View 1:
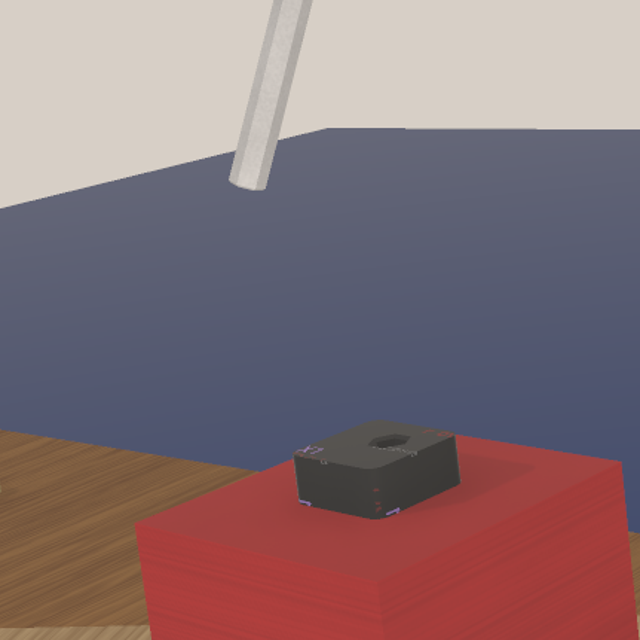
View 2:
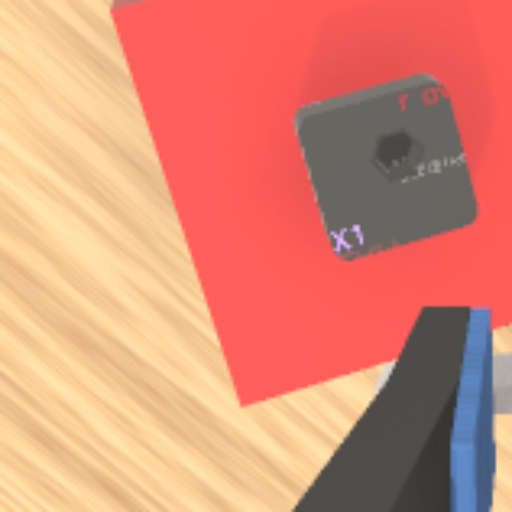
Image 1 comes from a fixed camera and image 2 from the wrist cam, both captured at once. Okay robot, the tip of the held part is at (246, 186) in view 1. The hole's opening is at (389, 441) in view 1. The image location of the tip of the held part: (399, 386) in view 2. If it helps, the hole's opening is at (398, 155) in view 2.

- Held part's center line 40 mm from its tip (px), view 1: (290, 12)
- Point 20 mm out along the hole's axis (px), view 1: (379, 357)
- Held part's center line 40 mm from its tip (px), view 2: (492, 383)
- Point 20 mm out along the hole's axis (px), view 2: (414, 176)
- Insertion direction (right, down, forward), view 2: [-0.25, -0.28, 0.93]
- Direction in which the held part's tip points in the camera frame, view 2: [-0.40, 0.05, 0.91]
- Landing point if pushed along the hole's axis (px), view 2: (352, 276)
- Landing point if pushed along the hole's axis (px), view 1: (282, 459)
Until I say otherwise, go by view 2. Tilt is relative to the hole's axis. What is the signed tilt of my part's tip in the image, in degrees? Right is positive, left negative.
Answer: -9.9°
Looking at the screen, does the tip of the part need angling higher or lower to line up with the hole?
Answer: Higher
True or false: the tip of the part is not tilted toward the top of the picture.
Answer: True
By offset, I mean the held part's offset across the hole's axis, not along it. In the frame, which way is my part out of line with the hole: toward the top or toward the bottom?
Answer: bottom
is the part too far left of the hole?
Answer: yes
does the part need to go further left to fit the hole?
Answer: no
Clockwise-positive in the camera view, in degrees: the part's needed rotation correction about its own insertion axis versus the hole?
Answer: -13.7°
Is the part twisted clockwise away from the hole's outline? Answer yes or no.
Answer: Yes
